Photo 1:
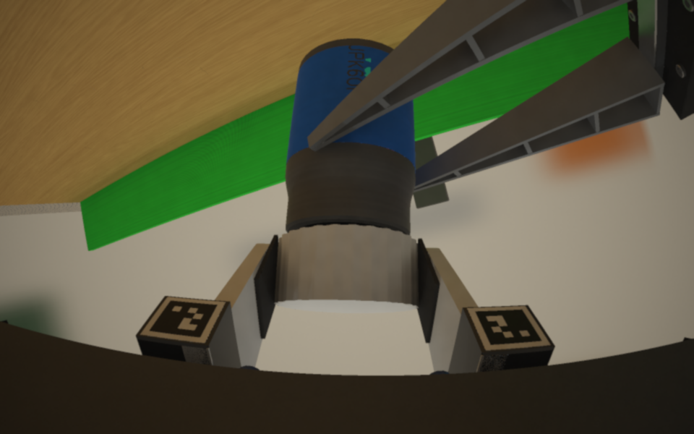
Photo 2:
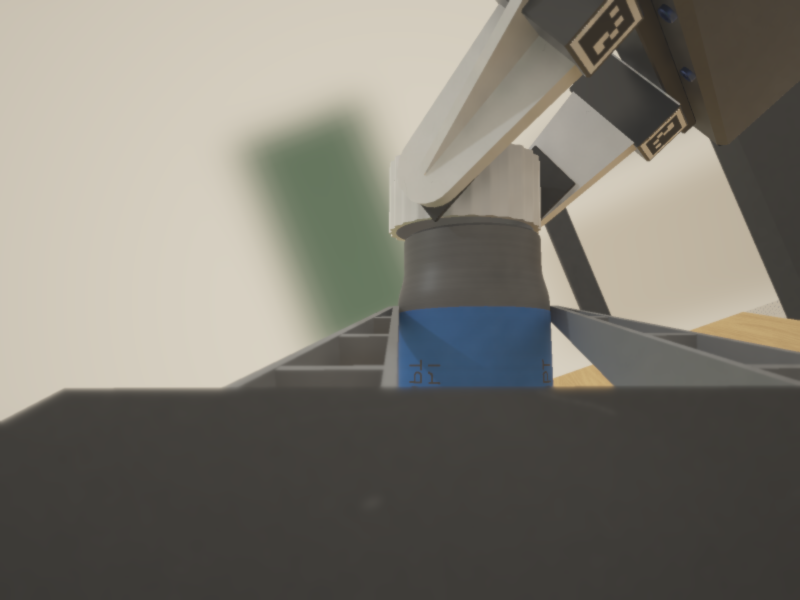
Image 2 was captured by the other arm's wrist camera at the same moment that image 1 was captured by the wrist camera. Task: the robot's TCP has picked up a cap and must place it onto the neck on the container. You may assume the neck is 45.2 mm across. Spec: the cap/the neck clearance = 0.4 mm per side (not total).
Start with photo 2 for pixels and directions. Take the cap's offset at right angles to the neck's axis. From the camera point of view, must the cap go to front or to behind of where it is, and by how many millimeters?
To front, 1 mm
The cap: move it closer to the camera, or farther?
Closer
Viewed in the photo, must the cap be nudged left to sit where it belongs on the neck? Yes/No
No
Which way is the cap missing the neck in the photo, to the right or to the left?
It's missing it to the left.
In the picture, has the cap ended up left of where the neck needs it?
Yes
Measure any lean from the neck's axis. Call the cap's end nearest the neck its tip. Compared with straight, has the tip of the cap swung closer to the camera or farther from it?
farther
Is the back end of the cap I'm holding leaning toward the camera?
Yes.
